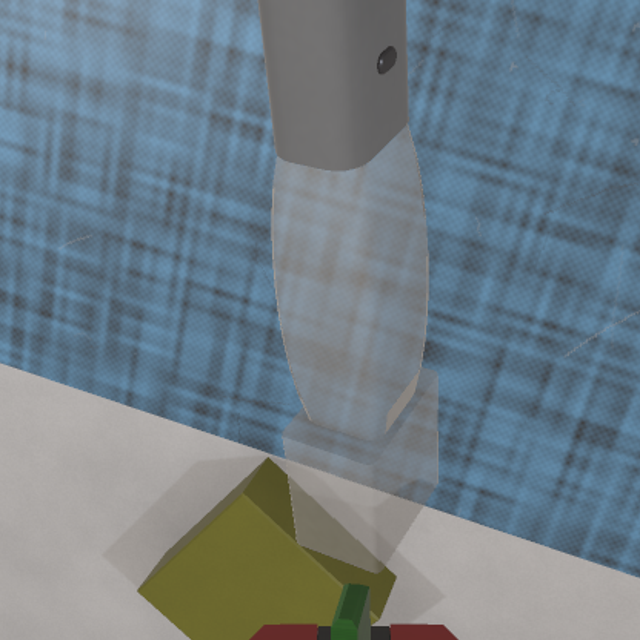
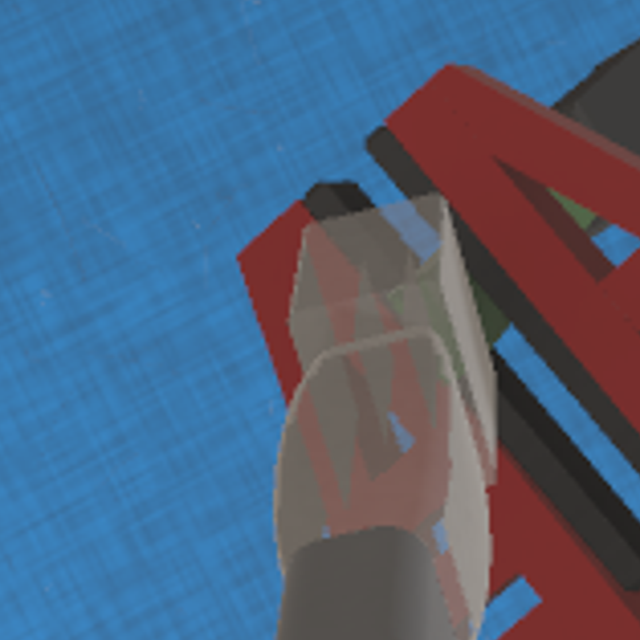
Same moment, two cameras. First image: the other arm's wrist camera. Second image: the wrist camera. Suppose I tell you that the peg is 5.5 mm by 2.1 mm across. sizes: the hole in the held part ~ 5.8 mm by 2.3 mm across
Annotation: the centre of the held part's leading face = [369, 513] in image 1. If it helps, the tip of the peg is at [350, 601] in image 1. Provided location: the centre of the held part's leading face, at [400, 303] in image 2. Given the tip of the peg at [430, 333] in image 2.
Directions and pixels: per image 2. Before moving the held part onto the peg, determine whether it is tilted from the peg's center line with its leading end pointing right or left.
Left

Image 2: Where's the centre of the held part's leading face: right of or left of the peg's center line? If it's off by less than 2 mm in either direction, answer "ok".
ok

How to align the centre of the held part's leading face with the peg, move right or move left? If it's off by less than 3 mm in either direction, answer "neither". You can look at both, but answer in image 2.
neither

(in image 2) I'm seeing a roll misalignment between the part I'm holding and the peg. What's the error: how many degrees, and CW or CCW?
19° CW

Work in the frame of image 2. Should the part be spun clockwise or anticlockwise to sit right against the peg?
anticlockwise

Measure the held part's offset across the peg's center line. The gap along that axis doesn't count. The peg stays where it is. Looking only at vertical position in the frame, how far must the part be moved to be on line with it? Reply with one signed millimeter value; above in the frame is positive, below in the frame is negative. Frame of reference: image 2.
-2.8 mm

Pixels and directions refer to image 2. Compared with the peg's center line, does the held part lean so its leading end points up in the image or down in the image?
Up

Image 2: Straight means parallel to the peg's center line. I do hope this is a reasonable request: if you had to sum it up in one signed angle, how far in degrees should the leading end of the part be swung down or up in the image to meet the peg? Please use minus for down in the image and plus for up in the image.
-12°
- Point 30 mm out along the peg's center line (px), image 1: [337, 229]
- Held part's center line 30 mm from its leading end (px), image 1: [345, 164]
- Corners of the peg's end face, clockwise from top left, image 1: [349, 583], [361, 584], [351, 619], [338, 618]
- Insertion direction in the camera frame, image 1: [0.03, 0.90, 0.43]
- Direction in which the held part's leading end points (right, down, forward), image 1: [0.06, 0.76, 0.65]
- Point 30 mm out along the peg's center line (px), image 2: [302, 473]
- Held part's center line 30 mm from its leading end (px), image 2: [376, 599]
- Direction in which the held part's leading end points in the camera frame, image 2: [0.02, -0.33, 0.94]
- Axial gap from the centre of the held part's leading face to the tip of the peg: 6.6 mm
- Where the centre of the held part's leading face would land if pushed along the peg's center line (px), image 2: [424, 280]
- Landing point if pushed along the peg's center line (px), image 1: [371, 583]

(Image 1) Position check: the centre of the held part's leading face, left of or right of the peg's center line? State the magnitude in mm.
Right, 1.7 mm

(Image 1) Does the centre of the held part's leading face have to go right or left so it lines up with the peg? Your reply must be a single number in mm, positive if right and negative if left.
-1.7
